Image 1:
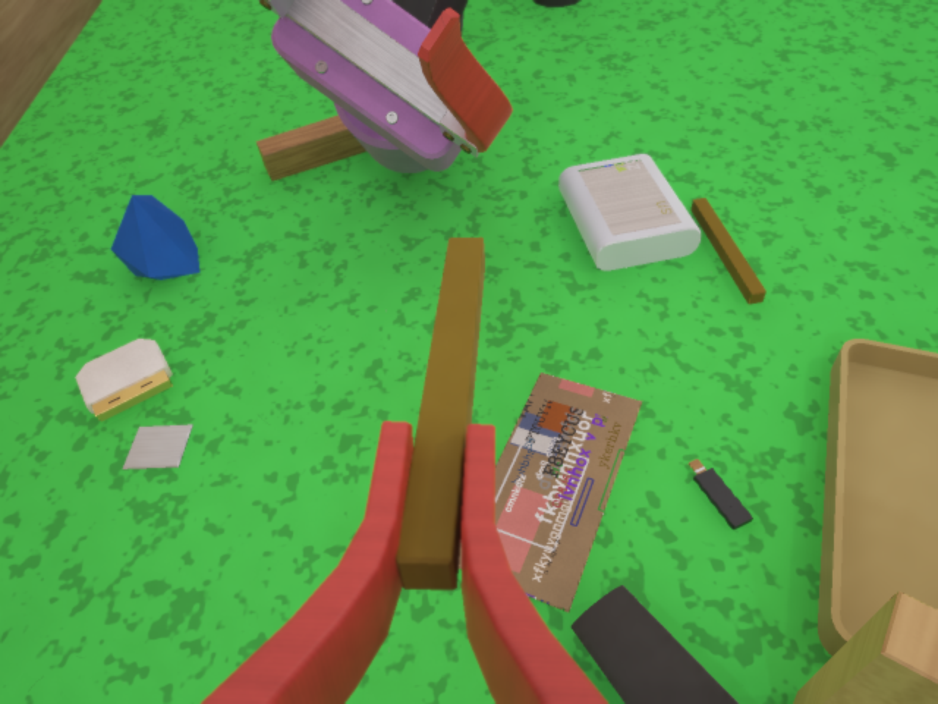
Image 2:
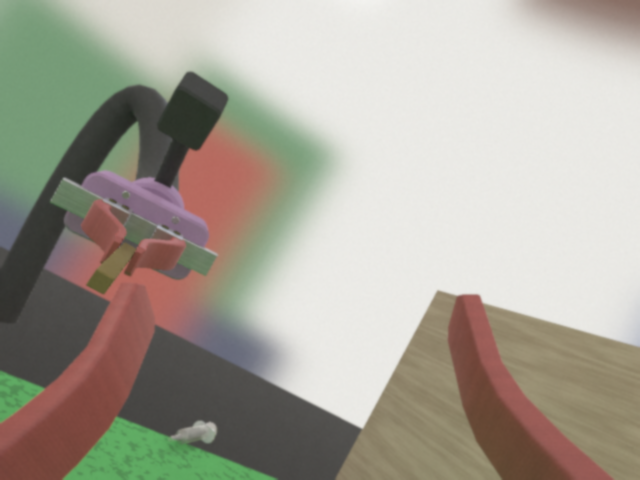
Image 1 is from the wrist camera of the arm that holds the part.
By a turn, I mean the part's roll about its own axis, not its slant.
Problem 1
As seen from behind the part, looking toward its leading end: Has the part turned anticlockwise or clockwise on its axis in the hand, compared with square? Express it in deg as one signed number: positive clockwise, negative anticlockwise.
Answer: -5

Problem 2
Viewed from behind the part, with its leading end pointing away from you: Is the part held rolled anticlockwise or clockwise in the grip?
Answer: anticlockwise
